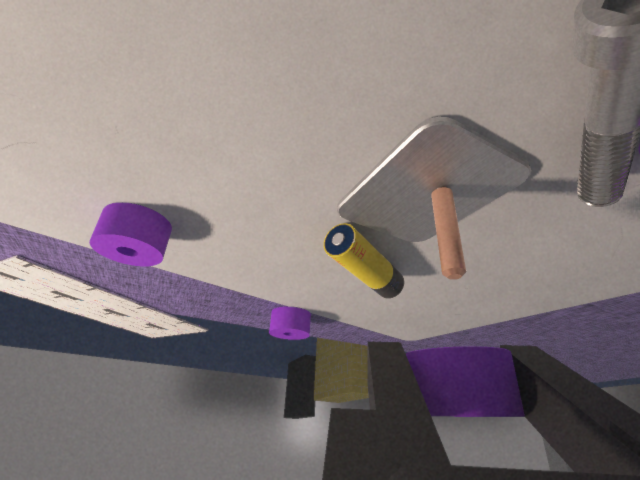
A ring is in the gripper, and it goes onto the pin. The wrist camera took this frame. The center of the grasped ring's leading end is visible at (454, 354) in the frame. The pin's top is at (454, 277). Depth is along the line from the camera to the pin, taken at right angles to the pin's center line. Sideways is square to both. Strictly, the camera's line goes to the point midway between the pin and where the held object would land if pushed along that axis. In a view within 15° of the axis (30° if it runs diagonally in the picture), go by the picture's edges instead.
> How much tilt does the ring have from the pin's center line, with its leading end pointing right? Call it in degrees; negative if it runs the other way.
0
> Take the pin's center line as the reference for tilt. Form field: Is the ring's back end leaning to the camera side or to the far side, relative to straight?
The back end leans 5° to the far side.
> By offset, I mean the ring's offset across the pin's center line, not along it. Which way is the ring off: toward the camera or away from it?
Away from the camera, 2 mm.
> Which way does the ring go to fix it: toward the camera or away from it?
Toward the camera, 2 mm.
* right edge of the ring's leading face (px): (510, 351)
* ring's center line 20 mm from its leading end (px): (462, 413)
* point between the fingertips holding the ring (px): (449, 364)
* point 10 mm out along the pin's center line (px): (458, 300)
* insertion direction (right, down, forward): [0.05, -0.86, 0.50]
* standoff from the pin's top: 30 mm
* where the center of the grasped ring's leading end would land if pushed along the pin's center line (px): (444, 280)
